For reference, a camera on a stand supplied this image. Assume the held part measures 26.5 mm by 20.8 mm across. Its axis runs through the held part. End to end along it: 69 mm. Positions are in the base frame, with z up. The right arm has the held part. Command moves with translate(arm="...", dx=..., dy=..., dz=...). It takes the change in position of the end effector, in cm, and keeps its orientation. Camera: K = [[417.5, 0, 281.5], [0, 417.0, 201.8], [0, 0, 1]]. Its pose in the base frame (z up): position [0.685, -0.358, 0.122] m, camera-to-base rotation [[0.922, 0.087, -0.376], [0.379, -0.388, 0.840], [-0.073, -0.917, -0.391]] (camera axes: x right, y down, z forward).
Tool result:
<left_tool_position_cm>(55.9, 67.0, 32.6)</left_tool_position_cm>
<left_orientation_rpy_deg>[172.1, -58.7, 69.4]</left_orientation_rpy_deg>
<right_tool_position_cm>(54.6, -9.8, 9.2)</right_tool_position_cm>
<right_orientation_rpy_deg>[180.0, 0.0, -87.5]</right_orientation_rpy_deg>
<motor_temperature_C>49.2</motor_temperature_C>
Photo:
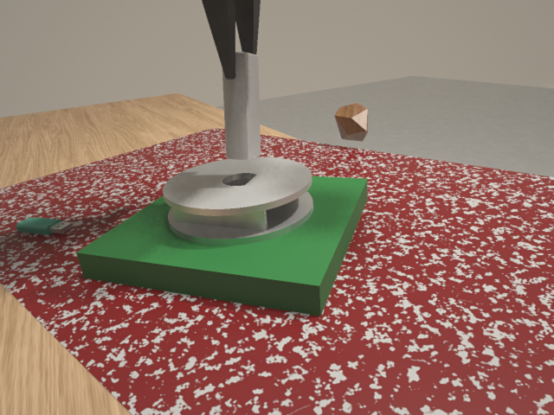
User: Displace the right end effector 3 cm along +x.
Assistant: translate(arm="right", dx=3.0, dy=0.0, dz=0.0)

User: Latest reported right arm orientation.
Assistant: [180.0, 0.0, -87.5]
